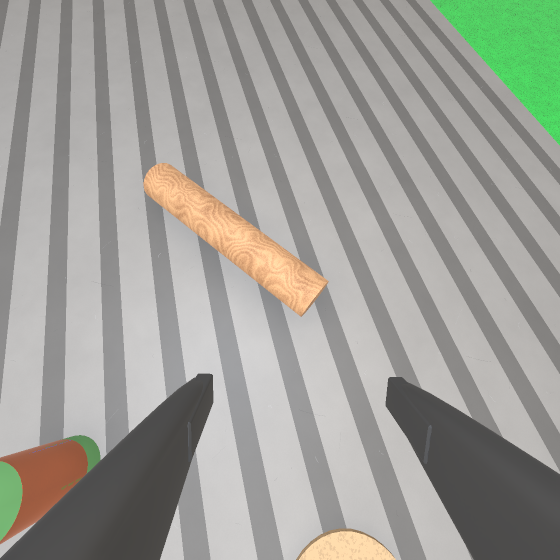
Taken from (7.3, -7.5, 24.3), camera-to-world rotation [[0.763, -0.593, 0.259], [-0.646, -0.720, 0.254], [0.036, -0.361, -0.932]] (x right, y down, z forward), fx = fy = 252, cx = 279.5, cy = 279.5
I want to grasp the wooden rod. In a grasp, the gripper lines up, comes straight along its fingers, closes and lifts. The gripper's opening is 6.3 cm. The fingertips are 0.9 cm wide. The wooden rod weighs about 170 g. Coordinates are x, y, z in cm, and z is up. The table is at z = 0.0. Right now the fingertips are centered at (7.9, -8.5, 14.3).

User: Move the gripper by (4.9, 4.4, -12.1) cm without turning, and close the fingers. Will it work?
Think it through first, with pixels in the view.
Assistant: Open fingertips: (258, 304) and (327, 306)
Their height above the table: 2.2 cm
Way in: clear.
The fingers overlap it by 1.5 cm from their tips.
They meet a corner or a slope.
That's too steep for friction to hold.
Answer: No.

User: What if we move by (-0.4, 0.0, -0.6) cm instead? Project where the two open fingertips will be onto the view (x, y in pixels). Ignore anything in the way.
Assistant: (208, 395) and (373, 397)

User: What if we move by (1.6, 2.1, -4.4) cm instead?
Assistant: (232, 334) and (343, 337)

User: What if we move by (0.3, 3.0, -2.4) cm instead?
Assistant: (193, 330) and (324, 333)

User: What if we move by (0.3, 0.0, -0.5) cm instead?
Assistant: (222, 382) and (384, 385)
